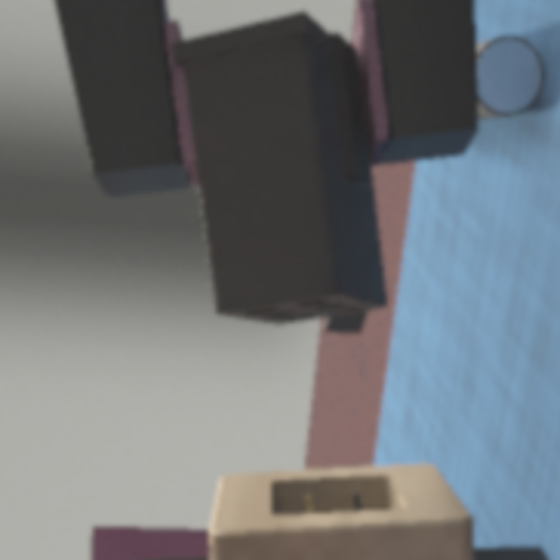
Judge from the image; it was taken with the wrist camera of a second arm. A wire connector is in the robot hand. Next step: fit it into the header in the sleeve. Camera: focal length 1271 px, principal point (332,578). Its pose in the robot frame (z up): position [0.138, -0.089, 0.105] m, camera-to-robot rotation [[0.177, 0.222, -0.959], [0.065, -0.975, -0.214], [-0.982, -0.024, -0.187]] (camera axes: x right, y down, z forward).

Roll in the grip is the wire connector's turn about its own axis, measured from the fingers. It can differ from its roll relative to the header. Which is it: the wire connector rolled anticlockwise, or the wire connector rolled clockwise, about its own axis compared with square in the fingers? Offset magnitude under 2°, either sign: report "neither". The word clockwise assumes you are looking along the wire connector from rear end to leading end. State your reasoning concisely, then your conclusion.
Across its leading end, its midline runs from (247,320) to (366,300)
Square in the fingers, that would run from (242,318) to (369,303)
So it's rolled about 20° clockwise
Final answer: clockwise
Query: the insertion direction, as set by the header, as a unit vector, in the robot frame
[-0.03, -0.99, -0.12]
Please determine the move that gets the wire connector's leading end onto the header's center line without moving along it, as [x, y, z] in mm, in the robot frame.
[0.3, 0.3, -2.3]
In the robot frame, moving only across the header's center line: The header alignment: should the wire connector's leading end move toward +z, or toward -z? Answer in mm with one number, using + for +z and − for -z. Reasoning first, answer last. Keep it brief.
Move to the right ≈ 2.3 mm, along [0.16, 0.11, -0.98]
Move away from the viewer ≈ 0.1 mm, along [-0.99, 0.04, -0.16]
z: 2.3 × -0.98 + 0.1 × -0.16 = -2.3 mm
Final answer: -2.3
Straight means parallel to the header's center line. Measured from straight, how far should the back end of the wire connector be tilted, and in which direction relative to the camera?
9°, toward the camera
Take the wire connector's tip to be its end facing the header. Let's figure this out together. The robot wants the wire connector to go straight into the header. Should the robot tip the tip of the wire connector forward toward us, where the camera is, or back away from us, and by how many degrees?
Back away from us, 9 degrees.
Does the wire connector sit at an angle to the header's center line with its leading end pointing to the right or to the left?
right
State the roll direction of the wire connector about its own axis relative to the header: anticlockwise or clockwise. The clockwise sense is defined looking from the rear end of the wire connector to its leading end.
clockwise
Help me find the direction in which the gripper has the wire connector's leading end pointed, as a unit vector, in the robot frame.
[0.15, -0.98, -0.16]
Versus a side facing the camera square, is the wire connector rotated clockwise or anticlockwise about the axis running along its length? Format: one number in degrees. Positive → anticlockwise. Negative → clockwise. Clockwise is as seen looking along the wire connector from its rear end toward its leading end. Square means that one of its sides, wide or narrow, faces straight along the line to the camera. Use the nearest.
-18
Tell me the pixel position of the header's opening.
(334,493)
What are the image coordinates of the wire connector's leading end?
(305,310)
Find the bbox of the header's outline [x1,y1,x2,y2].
[270, 473, 407, 516]
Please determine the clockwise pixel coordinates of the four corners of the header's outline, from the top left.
(270,480), (390,473), (407,508), (270,516)
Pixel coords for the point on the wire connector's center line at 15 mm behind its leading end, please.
(289,176)
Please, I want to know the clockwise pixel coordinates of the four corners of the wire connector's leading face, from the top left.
(211,314), (338,293), (391,307), (278,325)
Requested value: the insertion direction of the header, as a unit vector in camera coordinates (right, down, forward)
[0.05, 0.96, 0.26]
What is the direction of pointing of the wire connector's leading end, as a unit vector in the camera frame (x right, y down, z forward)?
[0.12, 0.99, 0.10]
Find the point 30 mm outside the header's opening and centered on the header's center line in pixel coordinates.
(322,230)
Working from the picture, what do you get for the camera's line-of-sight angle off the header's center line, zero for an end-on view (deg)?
79°
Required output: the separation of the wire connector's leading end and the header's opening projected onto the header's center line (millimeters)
21.3 mm
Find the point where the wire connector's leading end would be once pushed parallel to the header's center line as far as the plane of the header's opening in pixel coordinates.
(315,494)
